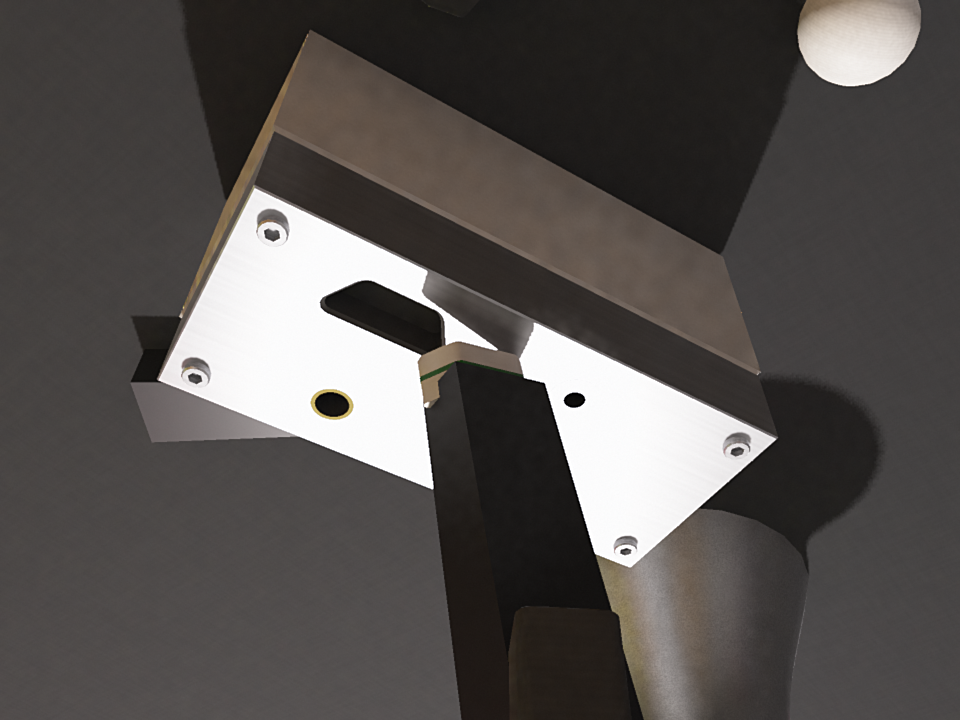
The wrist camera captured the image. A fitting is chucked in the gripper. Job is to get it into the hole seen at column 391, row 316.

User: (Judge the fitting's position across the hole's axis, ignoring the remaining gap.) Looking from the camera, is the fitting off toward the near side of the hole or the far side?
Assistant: Far side
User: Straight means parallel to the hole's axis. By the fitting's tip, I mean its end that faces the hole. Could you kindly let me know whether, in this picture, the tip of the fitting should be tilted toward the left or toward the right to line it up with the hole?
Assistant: The tip should be tilted toward the right.
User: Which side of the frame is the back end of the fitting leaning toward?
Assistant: Right
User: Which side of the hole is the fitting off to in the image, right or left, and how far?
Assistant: Right, 14.5 mm
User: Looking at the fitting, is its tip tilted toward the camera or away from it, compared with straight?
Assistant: toward
